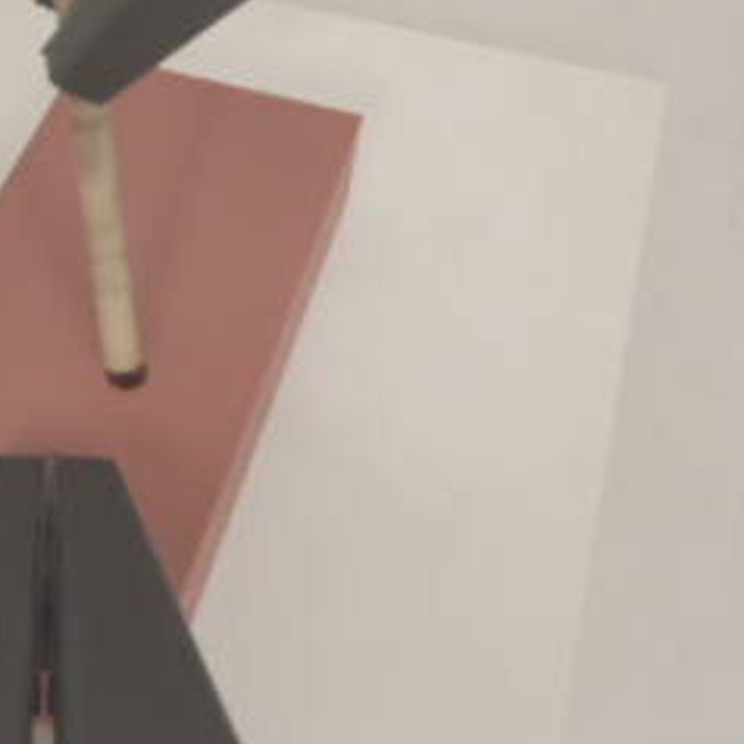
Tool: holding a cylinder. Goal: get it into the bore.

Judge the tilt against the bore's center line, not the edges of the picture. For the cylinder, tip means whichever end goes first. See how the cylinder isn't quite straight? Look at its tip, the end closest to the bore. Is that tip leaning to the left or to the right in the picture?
Right

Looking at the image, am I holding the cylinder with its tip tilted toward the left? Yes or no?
No

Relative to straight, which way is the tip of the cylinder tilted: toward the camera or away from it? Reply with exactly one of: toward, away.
toward

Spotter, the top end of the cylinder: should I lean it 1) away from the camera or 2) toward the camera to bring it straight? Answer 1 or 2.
2
